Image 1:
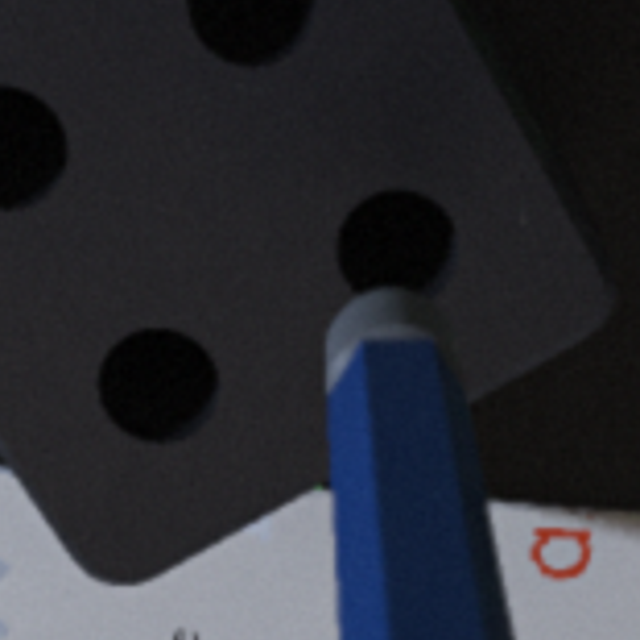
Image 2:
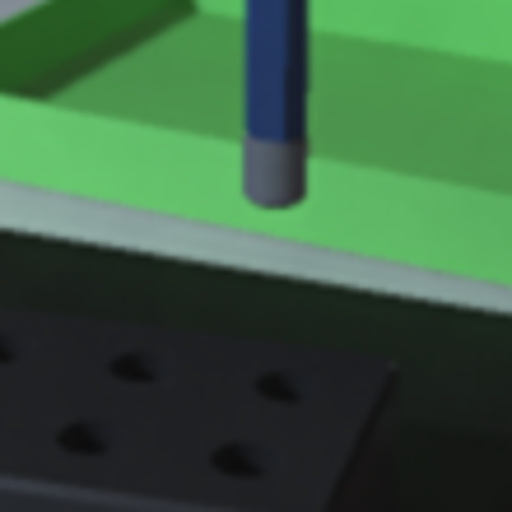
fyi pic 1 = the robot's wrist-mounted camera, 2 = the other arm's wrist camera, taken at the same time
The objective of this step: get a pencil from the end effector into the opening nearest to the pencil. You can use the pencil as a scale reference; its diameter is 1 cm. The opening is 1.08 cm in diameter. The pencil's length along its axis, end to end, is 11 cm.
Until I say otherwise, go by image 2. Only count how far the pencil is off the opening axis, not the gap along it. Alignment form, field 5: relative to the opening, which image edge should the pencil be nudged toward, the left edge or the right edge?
Right edge
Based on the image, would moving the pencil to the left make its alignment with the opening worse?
Yes
